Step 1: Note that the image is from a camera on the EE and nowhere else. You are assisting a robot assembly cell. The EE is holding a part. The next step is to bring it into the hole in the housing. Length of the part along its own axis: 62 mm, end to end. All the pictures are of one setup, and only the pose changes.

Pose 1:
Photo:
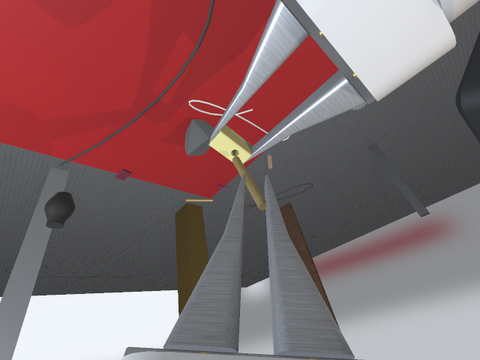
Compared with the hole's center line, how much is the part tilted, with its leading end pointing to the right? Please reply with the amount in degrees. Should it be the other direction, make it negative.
-21

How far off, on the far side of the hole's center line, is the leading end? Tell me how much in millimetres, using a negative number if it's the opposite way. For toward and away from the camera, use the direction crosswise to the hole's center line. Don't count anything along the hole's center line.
0

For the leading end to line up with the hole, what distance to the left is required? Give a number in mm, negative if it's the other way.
1

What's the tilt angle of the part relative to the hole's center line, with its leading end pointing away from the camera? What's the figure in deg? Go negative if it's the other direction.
3
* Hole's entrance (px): [235, 153]

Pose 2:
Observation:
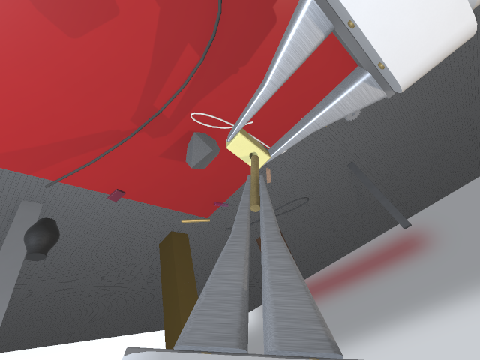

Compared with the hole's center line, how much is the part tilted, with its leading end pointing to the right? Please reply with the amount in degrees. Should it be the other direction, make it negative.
7

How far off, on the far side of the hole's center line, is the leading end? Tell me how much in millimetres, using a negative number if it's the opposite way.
2

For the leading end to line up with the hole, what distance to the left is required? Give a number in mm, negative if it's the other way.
1

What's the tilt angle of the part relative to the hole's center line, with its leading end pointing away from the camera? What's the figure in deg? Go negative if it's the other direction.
-5
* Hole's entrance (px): [253, 155]

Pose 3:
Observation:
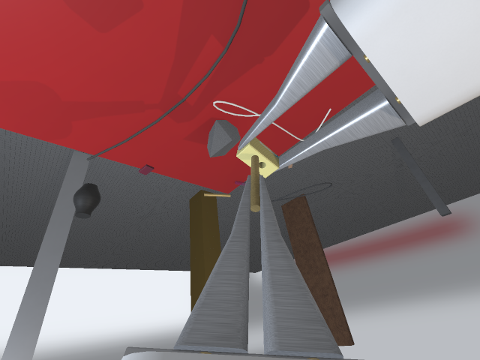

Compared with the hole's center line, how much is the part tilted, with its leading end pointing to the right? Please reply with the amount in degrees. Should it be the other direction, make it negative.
-4

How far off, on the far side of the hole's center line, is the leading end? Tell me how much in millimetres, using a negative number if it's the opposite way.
-9

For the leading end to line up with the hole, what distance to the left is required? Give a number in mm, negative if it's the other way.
-7

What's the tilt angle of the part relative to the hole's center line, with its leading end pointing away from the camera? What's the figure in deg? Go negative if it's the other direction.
3
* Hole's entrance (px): [262, 165]

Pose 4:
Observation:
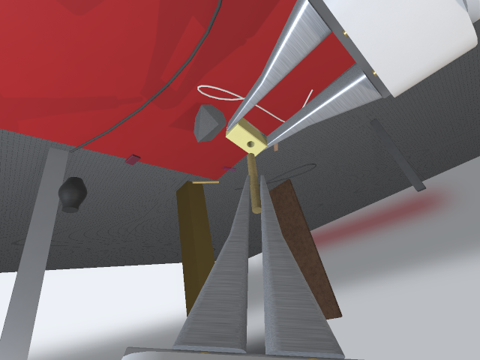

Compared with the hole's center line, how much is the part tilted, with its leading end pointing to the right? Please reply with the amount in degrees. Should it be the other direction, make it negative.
-4

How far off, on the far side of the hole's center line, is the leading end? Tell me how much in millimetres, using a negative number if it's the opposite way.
-2

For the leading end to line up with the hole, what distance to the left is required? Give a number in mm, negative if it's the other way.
0

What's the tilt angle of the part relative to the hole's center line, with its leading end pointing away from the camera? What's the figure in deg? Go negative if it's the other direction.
2
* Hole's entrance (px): [250, 144]

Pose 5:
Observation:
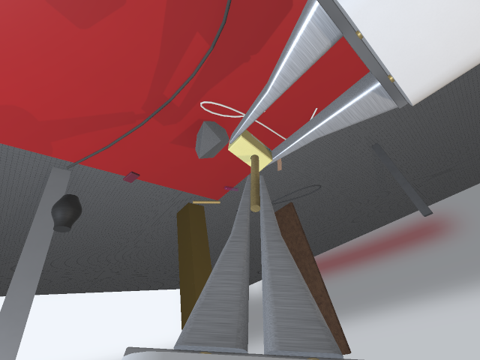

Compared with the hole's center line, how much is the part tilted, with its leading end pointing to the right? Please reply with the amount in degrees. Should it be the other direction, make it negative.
0

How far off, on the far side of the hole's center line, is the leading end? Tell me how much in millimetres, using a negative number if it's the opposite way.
0

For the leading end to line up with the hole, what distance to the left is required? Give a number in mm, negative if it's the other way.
0

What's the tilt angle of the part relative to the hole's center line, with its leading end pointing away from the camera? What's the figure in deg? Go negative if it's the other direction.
0
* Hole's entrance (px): [255, 158]

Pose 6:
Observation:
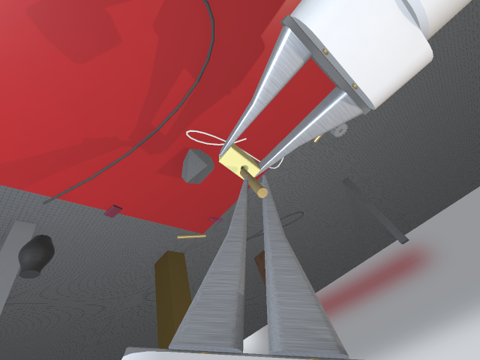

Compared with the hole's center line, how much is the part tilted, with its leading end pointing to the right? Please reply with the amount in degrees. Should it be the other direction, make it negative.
-9

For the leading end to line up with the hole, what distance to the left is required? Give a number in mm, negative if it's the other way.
-2

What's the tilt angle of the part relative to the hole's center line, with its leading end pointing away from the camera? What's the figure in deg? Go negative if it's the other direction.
11
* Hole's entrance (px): [244, 168]
